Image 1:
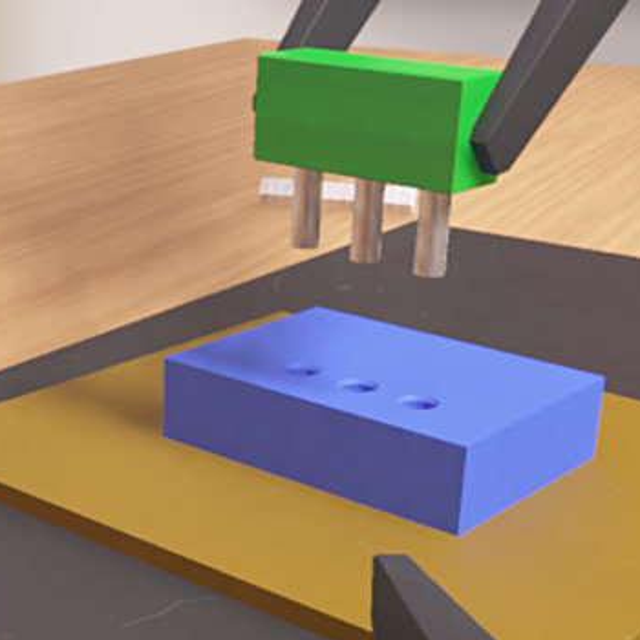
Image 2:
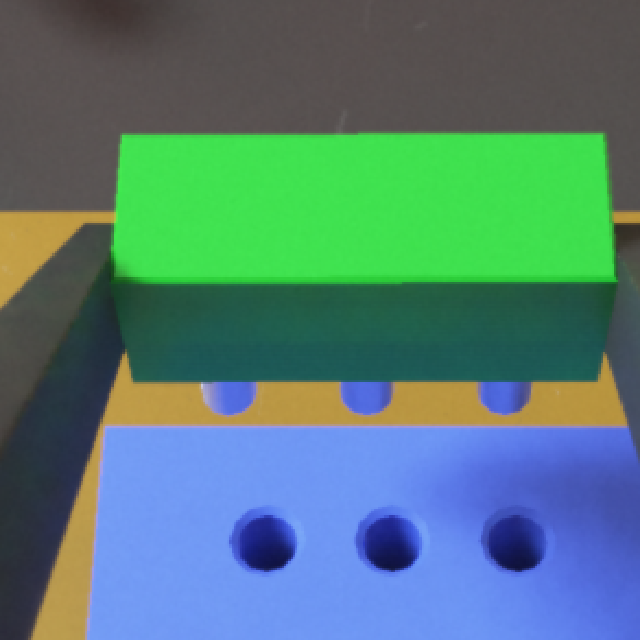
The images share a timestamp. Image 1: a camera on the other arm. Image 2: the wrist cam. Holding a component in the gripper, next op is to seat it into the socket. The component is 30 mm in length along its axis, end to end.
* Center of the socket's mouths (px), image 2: (392, 540)
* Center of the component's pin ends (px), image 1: (364, 259)
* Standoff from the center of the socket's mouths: 22.9 mm
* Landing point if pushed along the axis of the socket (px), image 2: (367, 498)
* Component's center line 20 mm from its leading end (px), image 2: (365, 275)
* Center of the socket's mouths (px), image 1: (358, 385)
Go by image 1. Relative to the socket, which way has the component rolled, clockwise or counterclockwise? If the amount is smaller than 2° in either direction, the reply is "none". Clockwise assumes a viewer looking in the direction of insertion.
none
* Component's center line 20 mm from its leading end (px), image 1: (374, 132)
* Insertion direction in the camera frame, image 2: [0.00, 0.56, 0.83]
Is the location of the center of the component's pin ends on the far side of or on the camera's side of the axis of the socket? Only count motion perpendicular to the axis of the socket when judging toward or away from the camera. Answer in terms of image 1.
Camera's side
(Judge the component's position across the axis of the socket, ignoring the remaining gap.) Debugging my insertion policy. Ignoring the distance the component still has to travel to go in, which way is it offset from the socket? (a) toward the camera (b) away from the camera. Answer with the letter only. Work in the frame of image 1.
a
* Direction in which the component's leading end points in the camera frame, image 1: [-0.02, 0.92, 0.40]
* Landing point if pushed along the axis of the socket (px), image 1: (355, 394)
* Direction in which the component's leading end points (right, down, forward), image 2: [0.01, 0.56, 0.83]
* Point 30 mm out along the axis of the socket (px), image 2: (395, 398)
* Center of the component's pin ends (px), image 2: (366, 390)
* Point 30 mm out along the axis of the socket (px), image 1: (370, 209)
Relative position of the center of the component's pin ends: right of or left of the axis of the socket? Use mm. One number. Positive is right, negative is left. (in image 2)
-2.5
